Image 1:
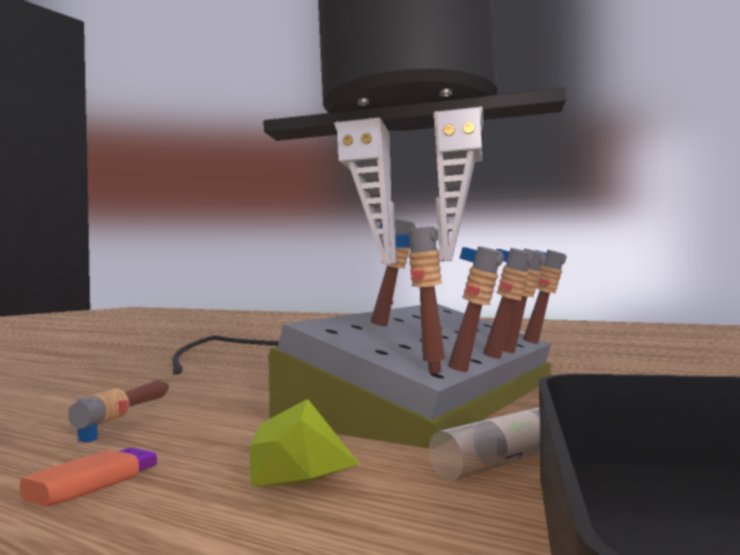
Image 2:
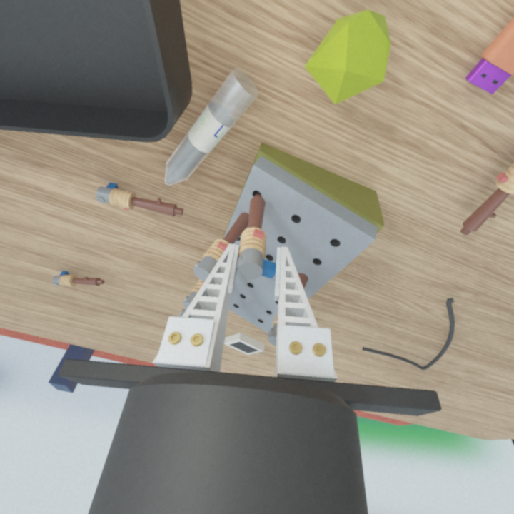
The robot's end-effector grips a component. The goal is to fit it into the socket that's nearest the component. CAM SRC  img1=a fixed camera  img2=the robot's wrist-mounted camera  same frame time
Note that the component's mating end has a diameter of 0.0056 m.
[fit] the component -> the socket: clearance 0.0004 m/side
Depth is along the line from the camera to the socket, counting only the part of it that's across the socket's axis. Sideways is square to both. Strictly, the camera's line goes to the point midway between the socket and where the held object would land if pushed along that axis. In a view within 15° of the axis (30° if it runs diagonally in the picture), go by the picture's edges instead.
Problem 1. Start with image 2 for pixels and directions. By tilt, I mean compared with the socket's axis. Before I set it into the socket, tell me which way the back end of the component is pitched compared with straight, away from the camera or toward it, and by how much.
Toward the camera by 11°
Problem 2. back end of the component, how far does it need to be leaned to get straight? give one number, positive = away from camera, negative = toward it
+11°
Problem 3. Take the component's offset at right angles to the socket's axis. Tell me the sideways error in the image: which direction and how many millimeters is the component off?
Right, 1.8 mm
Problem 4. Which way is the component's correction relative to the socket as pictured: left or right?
Left
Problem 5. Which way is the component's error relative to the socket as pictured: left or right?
Right
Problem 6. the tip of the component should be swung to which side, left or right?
right
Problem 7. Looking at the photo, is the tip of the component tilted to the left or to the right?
To the left.
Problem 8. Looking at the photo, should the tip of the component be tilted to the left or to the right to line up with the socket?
To the right.
